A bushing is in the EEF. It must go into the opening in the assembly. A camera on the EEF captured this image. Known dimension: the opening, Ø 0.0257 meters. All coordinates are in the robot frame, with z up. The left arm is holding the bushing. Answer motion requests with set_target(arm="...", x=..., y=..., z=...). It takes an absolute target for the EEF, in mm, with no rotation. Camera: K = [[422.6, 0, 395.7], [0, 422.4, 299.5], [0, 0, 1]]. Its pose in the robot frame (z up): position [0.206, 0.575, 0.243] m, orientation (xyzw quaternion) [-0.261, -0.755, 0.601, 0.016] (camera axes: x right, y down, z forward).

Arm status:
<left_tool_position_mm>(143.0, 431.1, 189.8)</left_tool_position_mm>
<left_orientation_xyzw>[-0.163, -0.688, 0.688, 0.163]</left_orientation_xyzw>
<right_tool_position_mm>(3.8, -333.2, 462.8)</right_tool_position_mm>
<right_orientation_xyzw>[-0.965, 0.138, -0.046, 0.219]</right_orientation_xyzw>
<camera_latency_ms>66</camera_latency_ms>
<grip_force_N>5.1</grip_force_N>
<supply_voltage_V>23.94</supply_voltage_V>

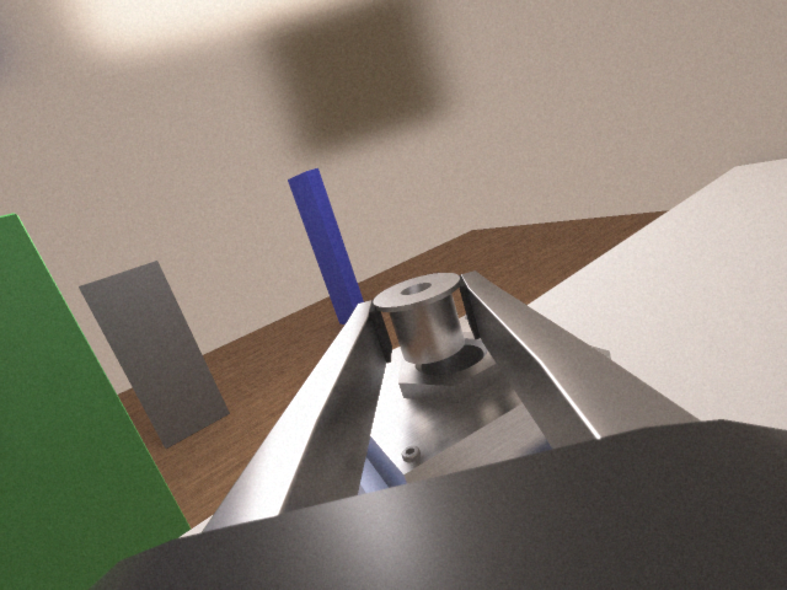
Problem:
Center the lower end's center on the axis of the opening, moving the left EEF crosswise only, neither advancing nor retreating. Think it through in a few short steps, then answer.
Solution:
Now at (143.0, 431.1, 189.8)
Move by (-4.9, 2.8, 0.0)
x: 143.0 - 4.9 = 138.1
y: 431.1 + 2.8 = 433.9
z: 189.8 + 0.0 = 189.8
So: set_target(arm="left", x=138.1, y=433.9, z=189.8)
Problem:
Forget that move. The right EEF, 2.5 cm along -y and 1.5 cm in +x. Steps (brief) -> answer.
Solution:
Now at (3.8, -333.2, 462.8)
Move by (15.0, -25.0, 0.0)
x: 3.8 + 15.0 = 18.8
y: -333.2 - 25.0 = -358.2
z: 462.8 + 0.0 = 462.8
So: set_target(arm="right", x=18.8, y=-358.2, z=462.8)
